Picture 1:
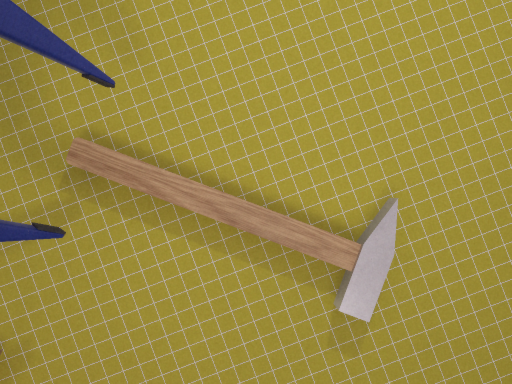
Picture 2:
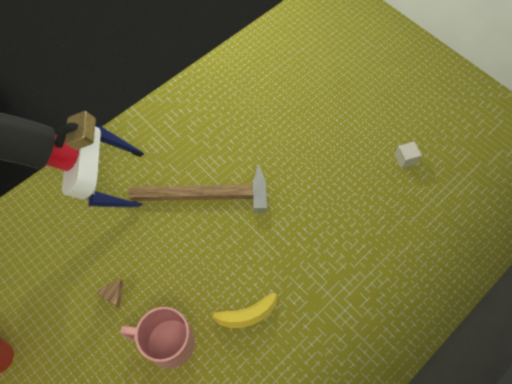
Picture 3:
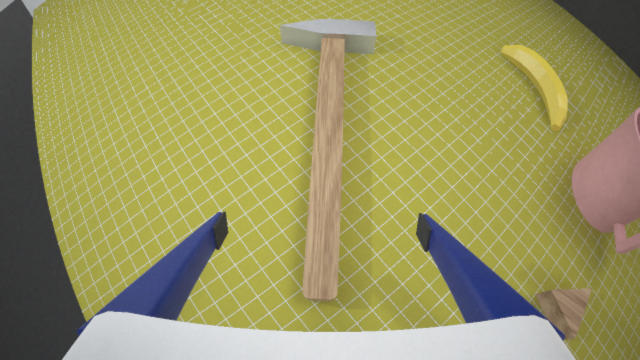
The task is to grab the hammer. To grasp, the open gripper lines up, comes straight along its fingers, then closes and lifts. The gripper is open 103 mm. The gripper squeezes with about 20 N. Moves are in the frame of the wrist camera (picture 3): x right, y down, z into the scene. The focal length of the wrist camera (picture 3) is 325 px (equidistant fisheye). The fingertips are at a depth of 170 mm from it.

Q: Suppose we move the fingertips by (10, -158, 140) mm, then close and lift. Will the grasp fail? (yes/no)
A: no

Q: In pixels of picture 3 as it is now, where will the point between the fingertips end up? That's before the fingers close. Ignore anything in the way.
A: (330, 46)

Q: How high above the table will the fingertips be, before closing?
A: 14 mm
